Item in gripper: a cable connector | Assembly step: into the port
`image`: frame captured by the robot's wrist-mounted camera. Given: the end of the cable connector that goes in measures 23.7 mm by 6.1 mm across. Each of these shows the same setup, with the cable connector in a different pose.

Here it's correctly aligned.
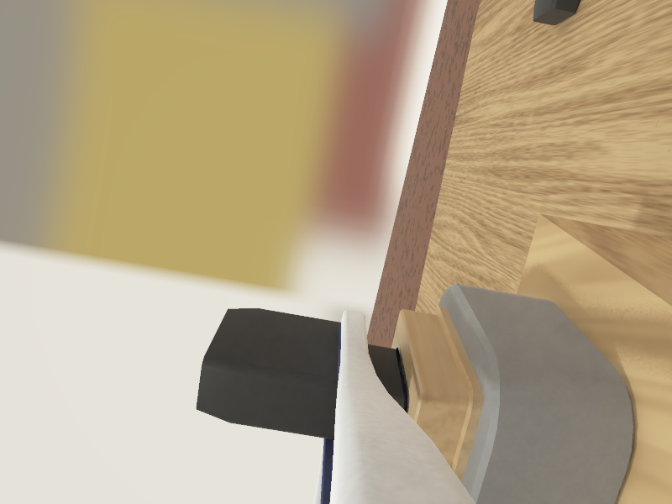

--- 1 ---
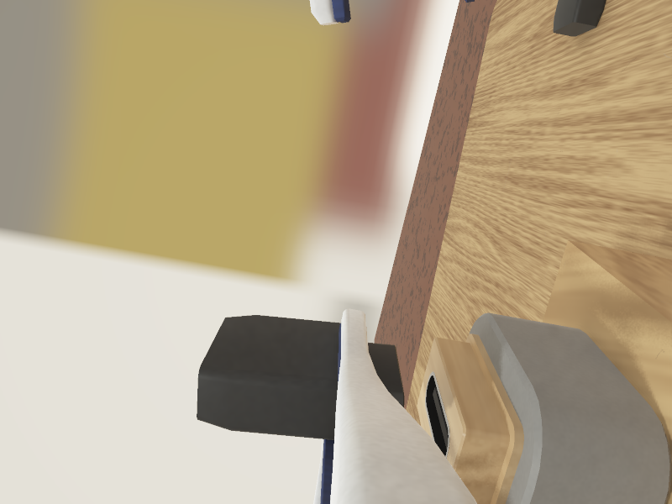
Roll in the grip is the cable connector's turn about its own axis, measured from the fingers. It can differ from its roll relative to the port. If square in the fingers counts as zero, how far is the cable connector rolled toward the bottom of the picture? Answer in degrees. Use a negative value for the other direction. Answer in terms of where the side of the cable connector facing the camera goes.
0

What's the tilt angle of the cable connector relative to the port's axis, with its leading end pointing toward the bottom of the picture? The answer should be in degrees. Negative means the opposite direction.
-4

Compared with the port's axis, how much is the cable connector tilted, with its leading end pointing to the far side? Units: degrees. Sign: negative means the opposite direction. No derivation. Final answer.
-2

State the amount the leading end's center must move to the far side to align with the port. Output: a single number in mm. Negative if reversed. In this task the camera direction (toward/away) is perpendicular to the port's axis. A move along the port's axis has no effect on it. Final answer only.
+5

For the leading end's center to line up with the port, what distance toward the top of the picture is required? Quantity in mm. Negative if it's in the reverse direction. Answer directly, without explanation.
-5

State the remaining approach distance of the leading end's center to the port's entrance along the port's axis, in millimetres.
9 mm

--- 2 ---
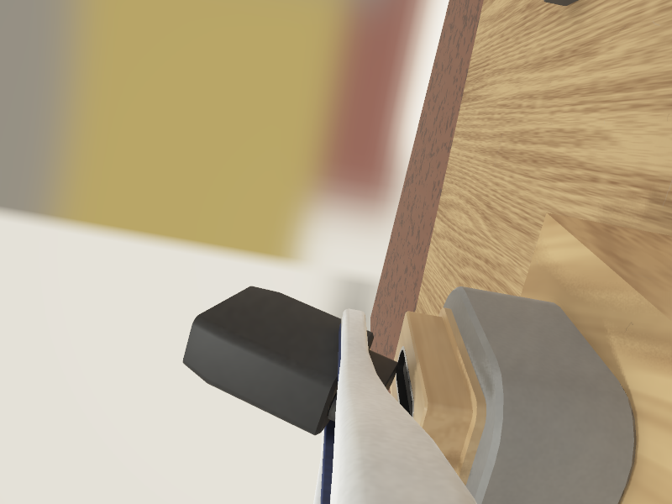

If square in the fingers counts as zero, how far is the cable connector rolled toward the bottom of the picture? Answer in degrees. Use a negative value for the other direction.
-1

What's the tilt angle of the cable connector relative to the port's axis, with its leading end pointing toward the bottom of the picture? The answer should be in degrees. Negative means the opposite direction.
+15

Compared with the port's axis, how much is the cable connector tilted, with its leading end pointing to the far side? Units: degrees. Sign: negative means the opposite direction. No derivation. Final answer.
-13

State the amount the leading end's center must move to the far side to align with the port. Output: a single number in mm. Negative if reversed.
+4

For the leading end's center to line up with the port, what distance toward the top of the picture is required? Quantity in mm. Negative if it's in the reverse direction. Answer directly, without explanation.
+2

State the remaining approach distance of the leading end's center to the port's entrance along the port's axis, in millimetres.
4 mm

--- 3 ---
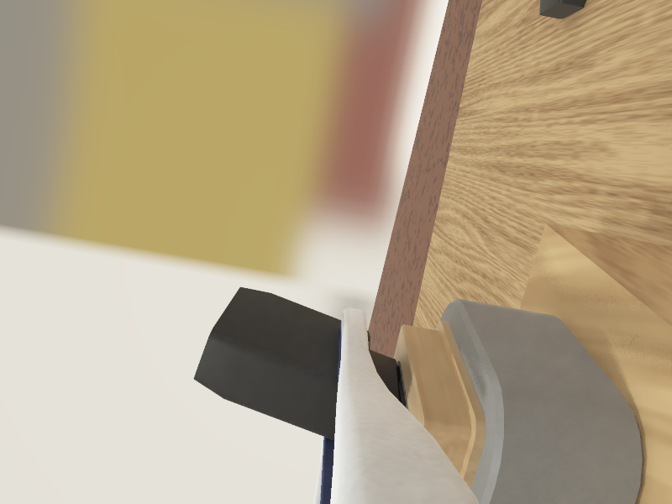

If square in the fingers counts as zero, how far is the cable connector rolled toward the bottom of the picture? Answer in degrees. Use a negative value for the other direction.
0

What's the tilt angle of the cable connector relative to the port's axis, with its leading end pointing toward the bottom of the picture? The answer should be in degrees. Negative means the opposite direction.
+11

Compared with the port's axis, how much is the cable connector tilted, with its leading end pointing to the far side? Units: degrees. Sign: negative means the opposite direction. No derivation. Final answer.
+3

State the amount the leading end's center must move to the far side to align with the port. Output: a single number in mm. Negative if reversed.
-3

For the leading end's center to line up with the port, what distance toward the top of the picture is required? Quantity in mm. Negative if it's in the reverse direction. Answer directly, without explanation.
-2

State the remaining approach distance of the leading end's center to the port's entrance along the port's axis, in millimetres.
1 mm

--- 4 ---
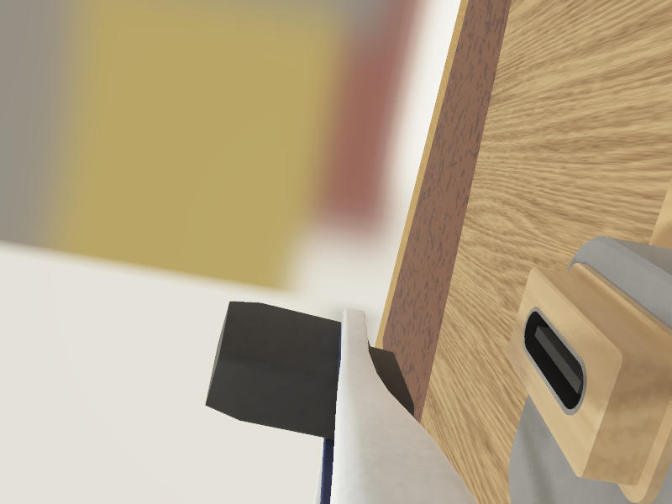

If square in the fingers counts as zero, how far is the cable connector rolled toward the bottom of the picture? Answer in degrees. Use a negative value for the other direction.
0

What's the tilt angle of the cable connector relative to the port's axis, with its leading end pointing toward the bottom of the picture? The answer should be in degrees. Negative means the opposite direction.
+3

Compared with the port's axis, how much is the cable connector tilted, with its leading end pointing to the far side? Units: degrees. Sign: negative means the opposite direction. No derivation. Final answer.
+9

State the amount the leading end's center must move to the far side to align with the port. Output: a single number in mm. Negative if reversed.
-26

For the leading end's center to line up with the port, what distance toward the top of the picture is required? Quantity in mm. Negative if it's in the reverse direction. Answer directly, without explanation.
+10

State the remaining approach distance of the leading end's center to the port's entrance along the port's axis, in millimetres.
18 mm

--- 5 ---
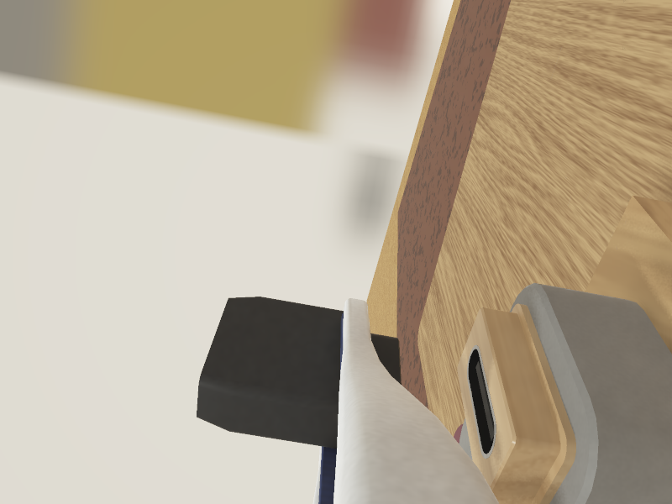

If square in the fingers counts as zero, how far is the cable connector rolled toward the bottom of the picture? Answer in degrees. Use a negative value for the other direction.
+15

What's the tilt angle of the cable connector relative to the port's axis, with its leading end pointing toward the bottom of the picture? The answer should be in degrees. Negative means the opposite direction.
0

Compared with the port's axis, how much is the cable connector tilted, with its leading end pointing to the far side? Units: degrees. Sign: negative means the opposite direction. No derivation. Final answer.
0

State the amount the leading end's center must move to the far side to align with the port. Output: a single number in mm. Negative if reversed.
0

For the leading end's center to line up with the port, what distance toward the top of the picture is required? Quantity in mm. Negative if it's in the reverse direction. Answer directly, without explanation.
0

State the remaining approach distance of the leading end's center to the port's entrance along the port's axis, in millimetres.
16 mm

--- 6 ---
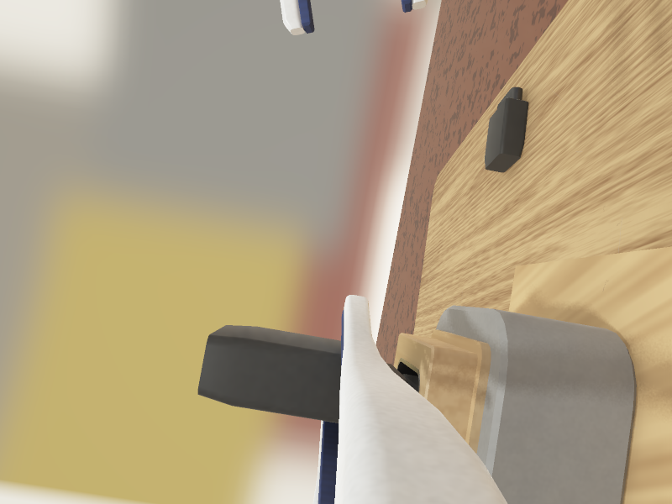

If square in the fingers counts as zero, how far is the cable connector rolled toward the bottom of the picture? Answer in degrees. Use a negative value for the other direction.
-19

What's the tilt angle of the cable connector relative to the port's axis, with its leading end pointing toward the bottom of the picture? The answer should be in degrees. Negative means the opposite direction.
0

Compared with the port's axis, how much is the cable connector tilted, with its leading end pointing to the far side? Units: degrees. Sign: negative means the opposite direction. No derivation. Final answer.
0

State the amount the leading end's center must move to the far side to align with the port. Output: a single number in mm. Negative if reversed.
+3

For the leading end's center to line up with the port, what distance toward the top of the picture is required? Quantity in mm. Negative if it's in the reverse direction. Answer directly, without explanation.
+1

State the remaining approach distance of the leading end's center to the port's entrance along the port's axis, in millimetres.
2 mm

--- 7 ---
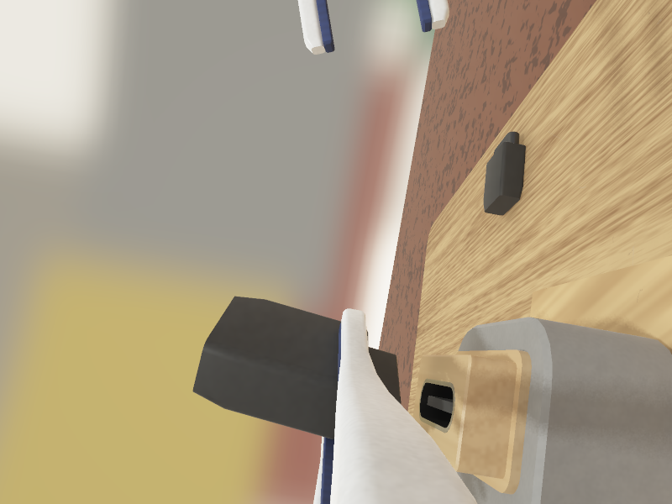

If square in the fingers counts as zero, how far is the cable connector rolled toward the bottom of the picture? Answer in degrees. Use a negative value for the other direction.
0

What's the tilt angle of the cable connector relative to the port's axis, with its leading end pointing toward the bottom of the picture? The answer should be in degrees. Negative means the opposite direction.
+6

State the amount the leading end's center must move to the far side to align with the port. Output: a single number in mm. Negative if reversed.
-2

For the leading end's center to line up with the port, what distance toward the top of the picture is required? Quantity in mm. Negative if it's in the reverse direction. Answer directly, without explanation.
-1

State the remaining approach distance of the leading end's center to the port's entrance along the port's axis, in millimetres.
7 mm
